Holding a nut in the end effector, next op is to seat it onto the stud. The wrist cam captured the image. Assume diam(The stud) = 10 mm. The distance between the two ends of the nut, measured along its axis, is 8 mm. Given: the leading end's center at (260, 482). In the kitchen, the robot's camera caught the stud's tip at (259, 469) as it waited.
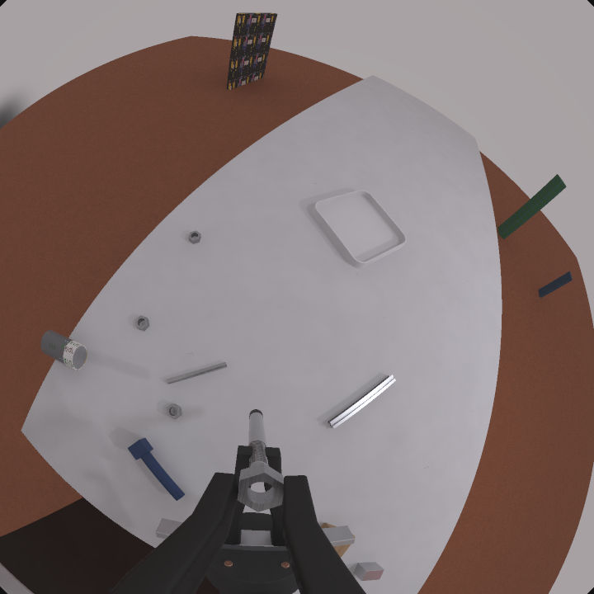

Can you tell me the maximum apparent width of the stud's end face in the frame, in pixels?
19 px
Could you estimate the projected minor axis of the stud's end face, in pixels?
16 px
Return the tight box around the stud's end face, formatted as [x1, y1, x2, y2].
[249, 461, 268, 477]
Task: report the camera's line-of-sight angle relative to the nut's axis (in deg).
31°
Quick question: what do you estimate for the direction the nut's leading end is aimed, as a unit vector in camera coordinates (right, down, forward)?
[-0.17, 0.18, 0.97]
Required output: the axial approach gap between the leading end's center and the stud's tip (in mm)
29.5 mm
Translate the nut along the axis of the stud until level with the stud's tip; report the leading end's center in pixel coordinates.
(258, 453)
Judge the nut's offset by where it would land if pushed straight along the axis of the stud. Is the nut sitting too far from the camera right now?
No
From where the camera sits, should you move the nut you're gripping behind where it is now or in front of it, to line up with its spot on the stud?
Behind
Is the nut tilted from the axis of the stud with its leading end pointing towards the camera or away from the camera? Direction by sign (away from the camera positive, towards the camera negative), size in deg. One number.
0
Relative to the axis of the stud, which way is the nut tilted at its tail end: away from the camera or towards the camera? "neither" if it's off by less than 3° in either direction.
neither
